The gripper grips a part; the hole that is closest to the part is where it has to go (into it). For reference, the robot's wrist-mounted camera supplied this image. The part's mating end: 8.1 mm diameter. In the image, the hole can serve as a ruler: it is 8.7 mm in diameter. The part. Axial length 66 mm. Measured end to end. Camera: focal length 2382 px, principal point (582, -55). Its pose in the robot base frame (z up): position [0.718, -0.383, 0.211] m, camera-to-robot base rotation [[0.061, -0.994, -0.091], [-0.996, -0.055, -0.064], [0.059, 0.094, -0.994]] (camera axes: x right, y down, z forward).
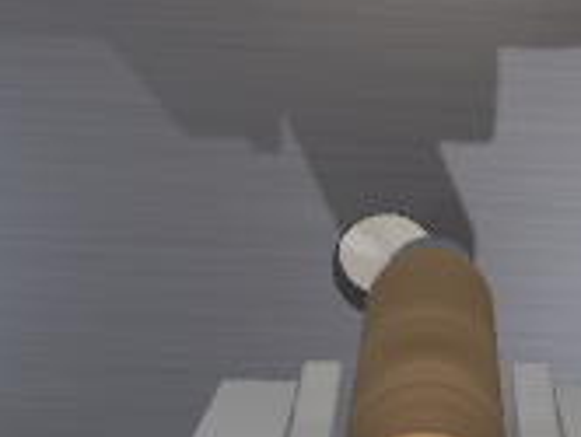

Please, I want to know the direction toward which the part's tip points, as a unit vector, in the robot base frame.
[-0.03, 0.00, -1.00]
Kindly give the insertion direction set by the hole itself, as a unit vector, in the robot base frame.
[0.00, 0.00, -1.00]
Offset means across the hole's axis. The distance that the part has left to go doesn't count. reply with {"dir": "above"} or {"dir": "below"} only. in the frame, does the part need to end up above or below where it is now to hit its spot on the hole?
{"dir": "above"}
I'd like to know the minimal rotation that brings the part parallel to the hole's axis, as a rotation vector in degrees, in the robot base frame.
[0, -2, 0]
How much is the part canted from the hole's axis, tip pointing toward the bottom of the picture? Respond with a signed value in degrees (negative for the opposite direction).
2
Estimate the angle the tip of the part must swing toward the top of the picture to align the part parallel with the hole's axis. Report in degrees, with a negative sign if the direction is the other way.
2
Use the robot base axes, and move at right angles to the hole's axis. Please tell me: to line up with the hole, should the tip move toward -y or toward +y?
+y
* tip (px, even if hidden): (430, 282)
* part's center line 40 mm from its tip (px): (426, 404)
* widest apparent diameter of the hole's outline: 102 px
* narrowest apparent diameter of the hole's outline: 100 px
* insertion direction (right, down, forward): [-0.06, -0.09, 0.99]
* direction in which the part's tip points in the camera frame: [-0.06, -0.07, 1.00]
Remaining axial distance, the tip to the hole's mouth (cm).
Can't tell exactly when looking along the axis: about 0.00 to 0.90 cm. A side view would settle it.
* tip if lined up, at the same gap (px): (386, 265)
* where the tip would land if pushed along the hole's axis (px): (430, 281)
